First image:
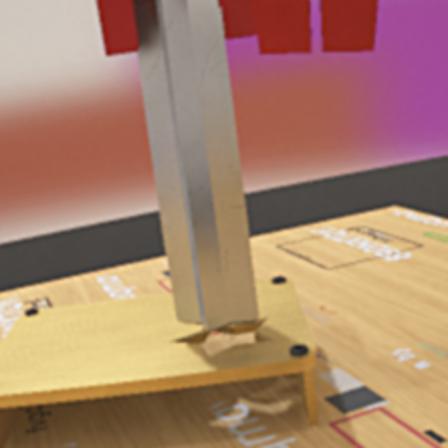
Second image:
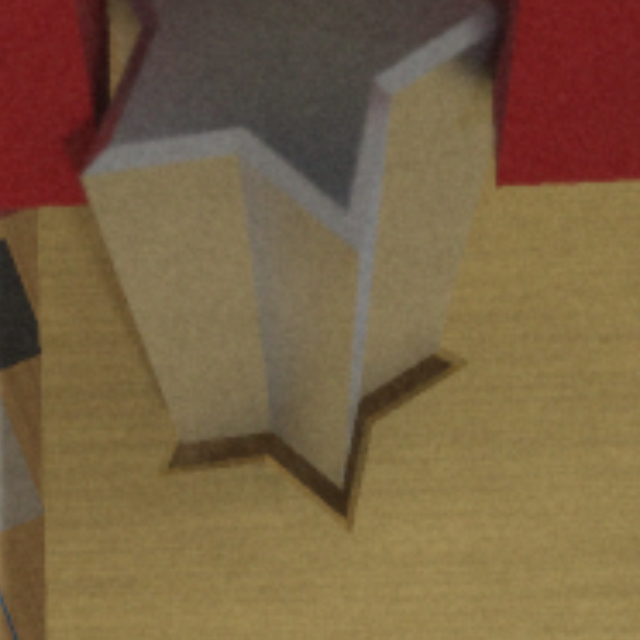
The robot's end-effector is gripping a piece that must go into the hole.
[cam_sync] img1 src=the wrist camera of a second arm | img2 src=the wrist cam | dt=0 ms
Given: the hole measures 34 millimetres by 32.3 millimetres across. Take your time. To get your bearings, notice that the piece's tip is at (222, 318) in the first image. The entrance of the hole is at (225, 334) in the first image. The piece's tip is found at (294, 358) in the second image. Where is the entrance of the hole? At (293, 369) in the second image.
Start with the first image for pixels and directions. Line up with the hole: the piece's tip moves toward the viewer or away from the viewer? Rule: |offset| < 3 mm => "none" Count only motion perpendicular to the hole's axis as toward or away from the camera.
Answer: none
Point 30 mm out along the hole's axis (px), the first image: (213, 250)
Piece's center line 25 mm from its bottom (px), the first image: (212, 248)
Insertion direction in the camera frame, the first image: [0.12, 0.96, 0.26]
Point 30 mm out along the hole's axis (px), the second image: (290, 313)
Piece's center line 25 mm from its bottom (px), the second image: (292, 309)
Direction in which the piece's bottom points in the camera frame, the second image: [0.09, 0.00, 1.00]
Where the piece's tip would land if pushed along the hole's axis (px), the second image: (295, 368)
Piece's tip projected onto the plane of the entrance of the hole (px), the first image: (224, 334)
